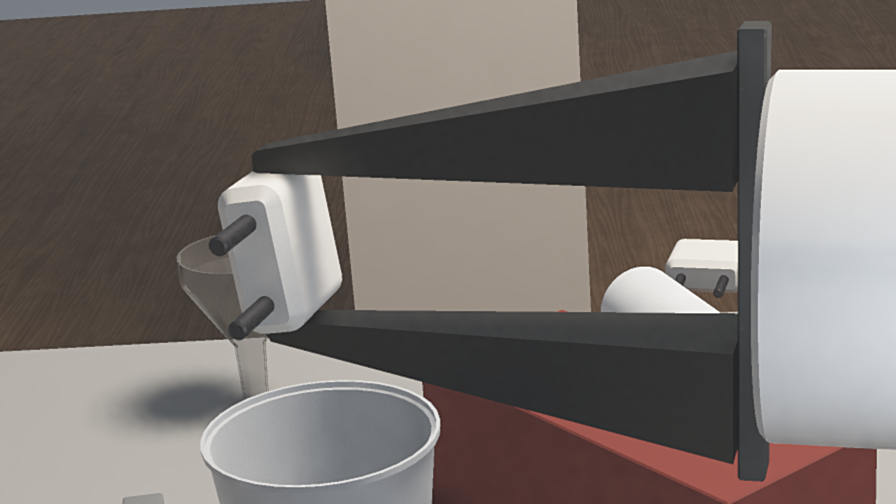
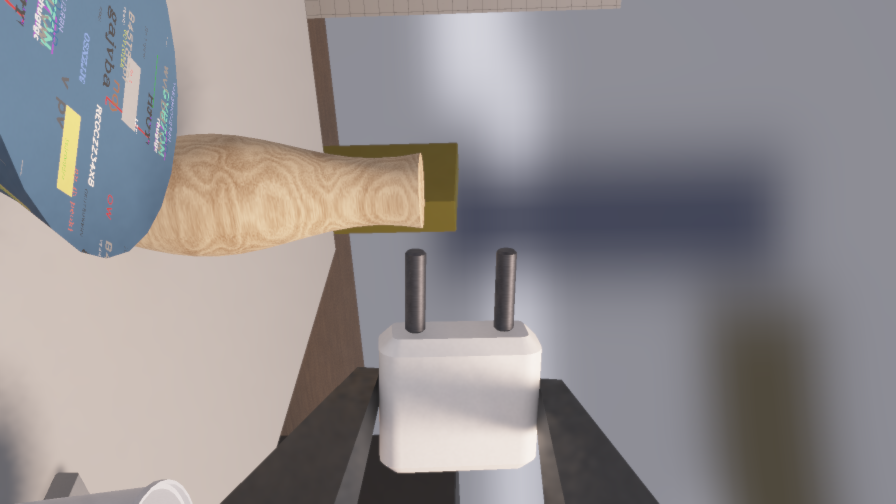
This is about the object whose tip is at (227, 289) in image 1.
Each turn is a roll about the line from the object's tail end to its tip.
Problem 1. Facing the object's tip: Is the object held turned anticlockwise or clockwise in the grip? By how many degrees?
8° anticlockwise

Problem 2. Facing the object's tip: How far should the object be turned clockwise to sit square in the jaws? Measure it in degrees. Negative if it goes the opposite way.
8

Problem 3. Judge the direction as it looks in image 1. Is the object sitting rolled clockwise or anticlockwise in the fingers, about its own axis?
anticlockwise

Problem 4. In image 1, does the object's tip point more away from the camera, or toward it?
toward
